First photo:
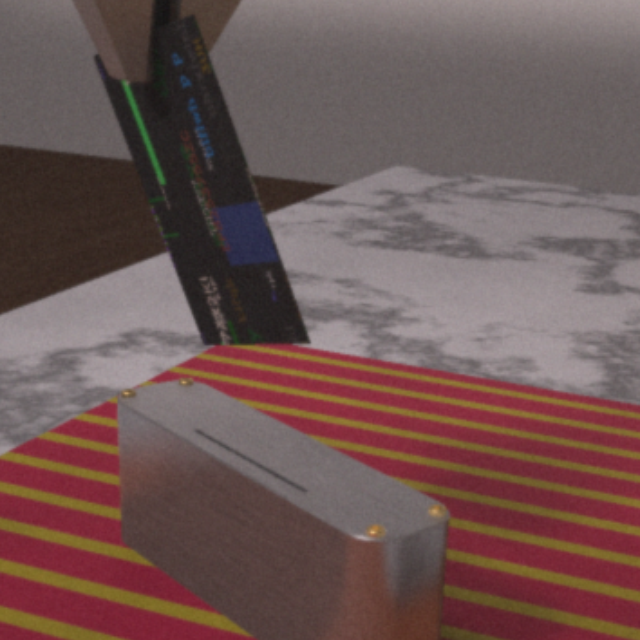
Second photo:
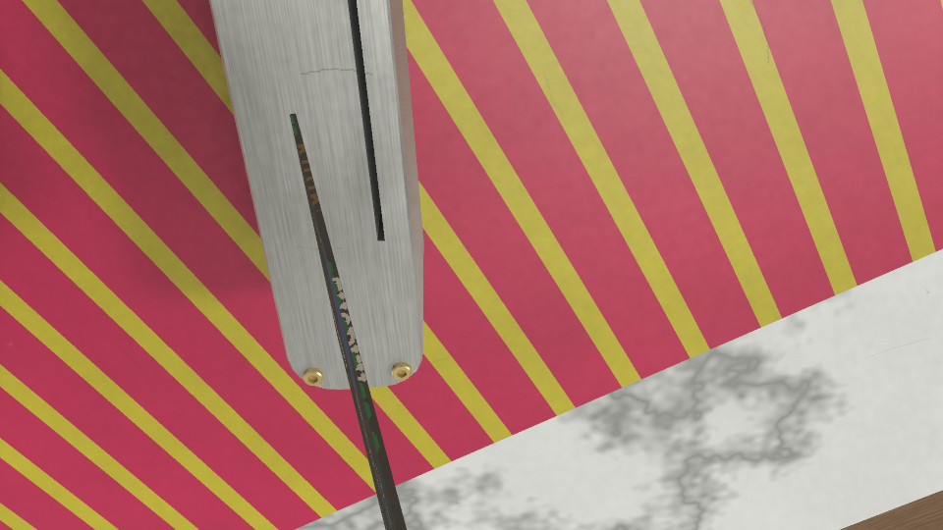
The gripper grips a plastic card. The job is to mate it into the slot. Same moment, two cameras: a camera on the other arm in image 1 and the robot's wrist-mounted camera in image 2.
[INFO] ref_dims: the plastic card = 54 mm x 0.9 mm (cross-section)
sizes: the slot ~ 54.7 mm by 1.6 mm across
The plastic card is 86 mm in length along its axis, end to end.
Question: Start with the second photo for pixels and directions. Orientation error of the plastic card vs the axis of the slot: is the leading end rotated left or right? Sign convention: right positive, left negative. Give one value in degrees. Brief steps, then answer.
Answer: Leading end at [319, 239]
50 mm back along its center line: [387, 508]
If it were straight, that would be at [273, 463]
The difference has a component of 123.0 px right
At about 8.08 px/mm, that's 123.0 / 8.08 = 15.2 mm
Its back end leans asin(15.2 / 50) = 18° that way, so its leading end points left
So: -18
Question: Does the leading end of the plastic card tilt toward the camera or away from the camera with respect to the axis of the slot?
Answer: Toward
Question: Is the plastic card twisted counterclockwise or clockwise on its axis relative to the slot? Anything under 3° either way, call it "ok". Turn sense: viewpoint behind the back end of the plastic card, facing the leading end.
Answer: ok
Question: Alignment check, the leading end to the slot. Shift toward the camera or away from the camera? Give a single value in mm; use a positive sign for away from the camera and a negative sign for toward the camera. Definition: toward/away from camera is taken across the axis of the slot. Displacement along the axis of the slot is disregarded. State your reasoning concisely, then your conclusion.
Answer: The second photo: leading end at [319, 239], slot at [366, 122]
The first photo: leading end at [254, 344], slot at [247, 459]
Let g be the gap along the axis, d the offset away from the second photo's camera, and s the offset to the right in the second photo
s ≈ -4.8 mm
In the second photo it looks 20.6 mm out along the axis: 0.41 g + 0.91 d + 0.03 s = 20.6
In the first photo it looks 32.0 mm out along the axis: 0.92 g + 0.36 d - 0.13 s = 32.0
Solving: g = 30.6 mm, d = 9.0 mm
So: -9.0
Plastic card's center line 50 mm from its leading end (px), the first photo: [190, 171]
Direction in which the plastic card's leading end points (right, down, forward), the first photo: [0.30, 0.90, 0.31]
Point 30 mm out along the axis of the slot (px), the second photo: [356, 197]
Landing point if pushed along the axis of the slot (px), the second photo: [335, 158]
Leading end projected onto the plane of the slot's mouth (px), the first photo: [253, 445]
